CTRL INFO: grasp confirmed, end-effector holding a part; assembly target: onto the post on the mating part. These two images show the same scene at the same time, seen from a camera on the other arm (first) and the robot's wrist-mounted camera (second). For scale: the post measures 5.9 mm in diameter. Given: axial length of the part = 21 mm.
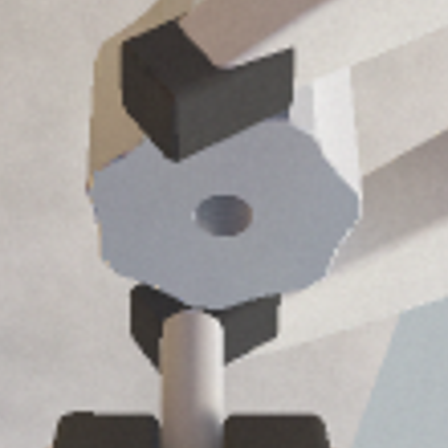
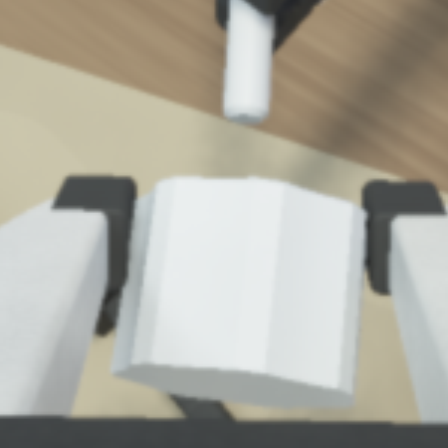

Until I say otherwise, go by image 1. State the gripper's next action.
Swing the part's tail end 3.4 degrees toward the viewer, pivoting on its leading end. Move the part 3 mm to the left and 2 mm away from the viewer. Then push it straight on.
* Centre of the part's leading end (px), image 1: (223, 216)
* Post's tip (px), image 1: (191, 323)
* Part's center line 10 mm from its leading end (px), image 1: (222, 152)
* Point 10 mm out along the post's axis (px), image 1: (191, 248)
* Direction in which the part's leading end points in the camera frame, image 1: [0.00, 0.68, -0.74]
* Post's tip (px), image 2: (245, 119)
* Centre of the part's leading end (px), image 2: (254, 211)
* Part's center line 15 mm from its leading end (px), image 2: (240, 334)
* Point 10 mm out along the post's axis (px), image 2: (241, 194)
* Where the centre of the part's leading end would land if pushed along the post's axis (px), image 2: (259, 111)
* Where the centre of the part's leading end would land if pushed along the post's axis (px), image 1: (224, 311)
